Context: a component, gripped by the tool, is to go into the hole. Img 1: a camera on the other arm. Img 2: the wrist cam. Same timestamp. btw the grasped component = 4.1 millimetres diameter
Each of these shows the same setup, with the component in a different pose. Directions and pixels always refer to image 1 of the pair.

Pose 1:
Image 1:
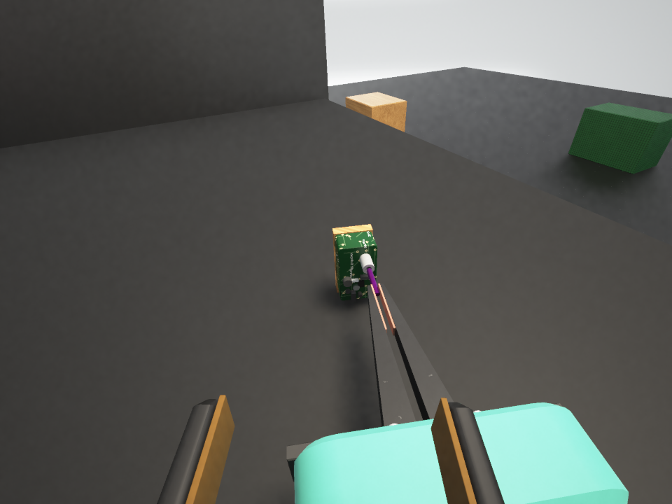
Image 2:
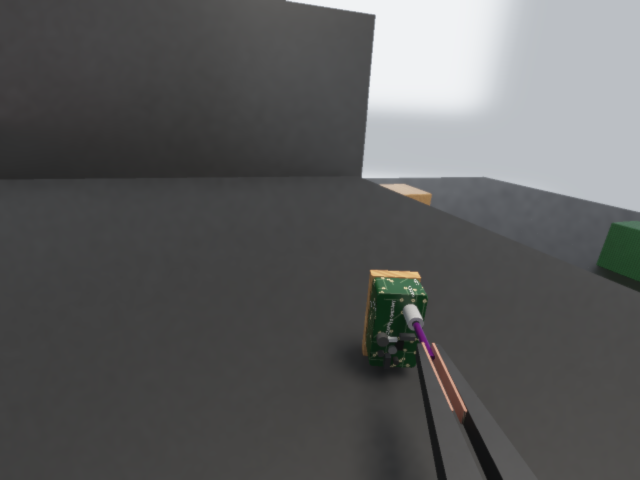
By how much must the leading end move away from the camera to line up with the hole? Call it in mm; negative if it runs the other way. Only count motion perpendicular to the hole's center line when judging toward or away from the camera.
0.0
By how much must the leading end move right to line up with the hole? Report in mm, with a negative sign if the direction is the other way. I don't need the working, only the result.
0.0
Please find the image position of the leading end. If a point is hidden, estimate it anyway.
[369, 270]

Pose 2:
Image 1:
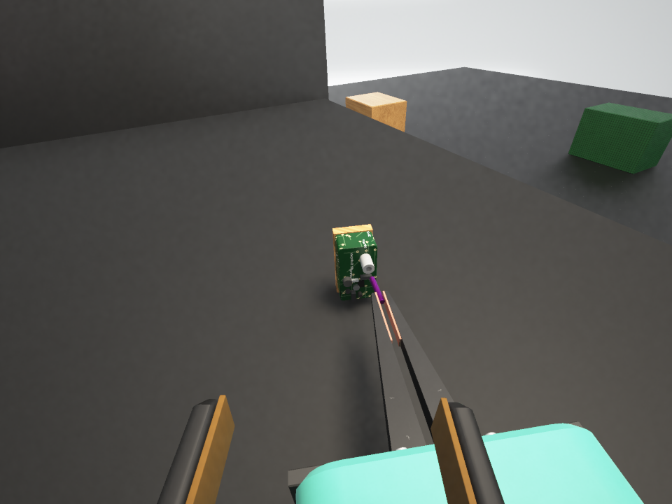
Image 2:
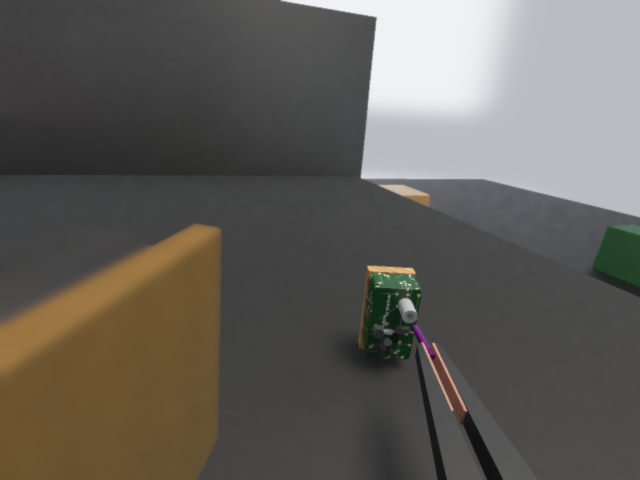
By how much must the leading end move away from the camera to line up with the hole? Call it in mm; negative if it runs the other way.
0.0
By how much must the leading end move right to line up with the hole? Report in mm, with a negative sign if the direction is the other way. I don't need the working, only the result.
0.0
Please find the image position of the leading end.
[371, 278]

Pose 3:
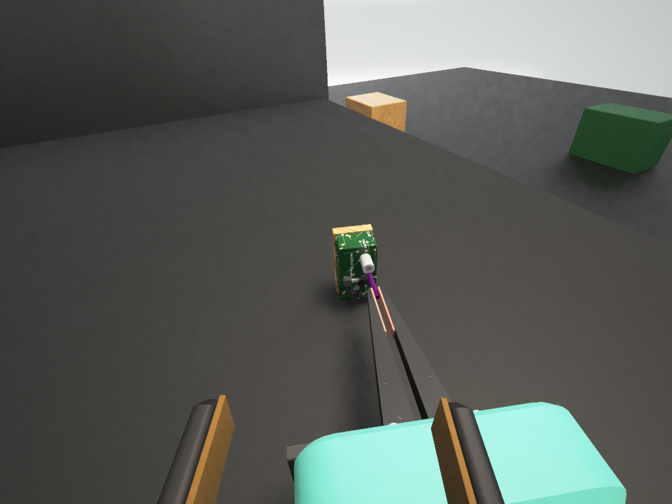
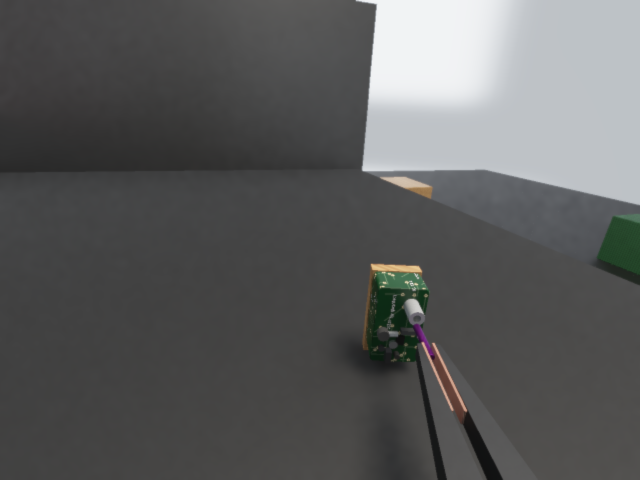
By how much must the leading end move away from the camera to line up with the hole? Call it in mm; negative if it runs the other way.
-4.2
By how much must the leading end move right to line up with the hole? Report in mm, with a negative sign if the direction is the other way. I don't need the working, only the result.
1.1
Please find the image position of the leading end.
[368, 274]

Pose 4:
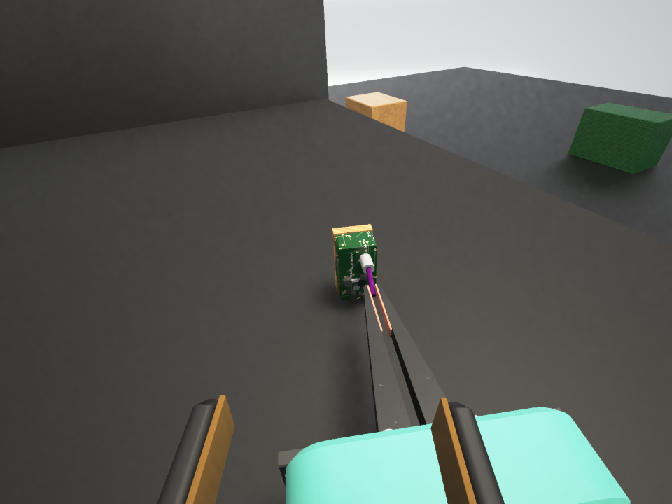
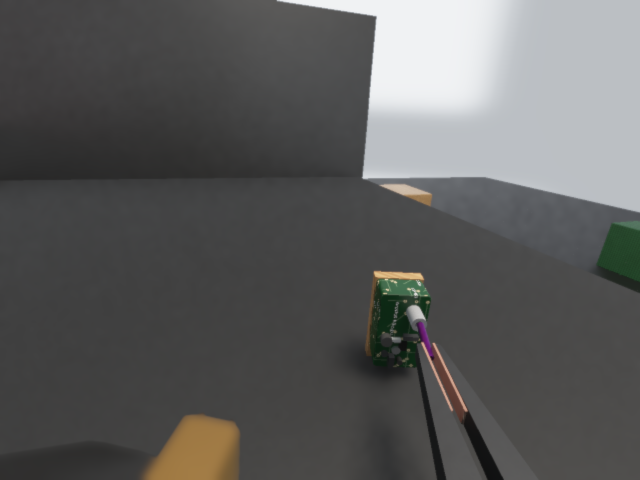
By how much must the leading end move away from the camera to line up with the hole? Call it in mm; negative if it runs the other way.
2.9
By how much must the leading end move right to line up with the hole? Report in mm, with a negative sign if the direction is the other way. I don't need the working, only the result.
0.2
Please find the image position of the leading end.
[368, 269]

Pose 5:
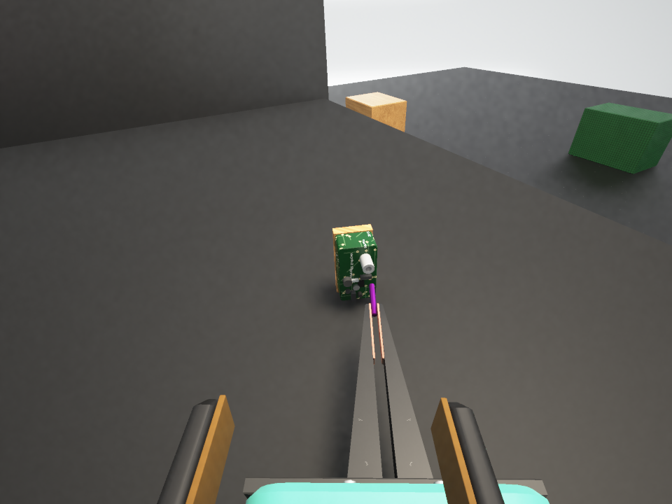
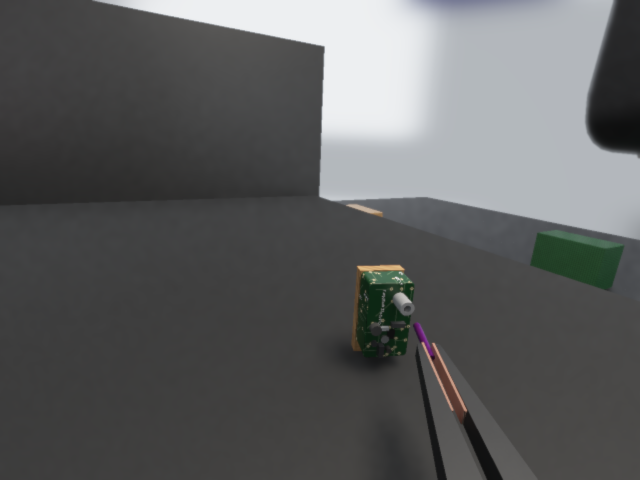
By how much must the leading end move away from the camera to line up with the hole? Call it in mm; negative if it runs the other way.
-1.0
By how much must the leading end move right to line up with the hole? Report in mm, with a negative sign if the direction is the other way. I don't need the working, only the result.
1.6
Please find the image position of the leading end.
[371, 285]

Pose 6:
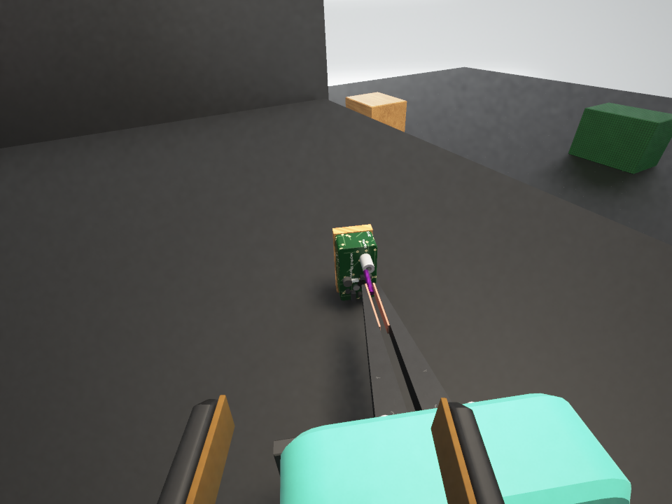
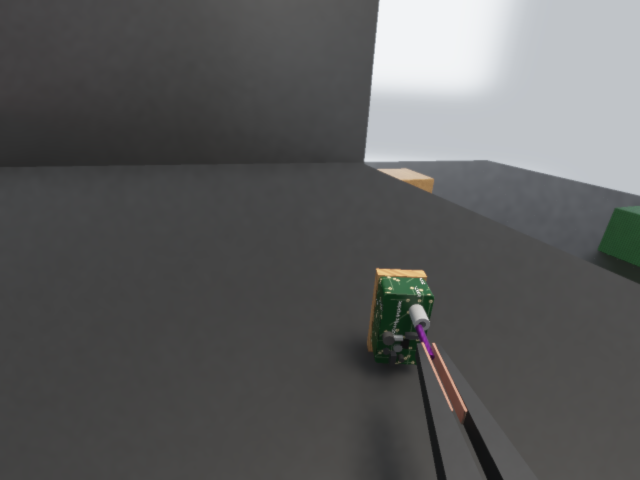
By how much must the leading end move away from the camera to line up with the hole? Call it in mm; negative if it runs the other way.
1.0
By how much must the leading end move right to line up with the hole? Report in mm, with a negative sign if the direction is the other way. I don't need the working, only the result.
2.6
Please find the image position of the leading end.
[365, 271]
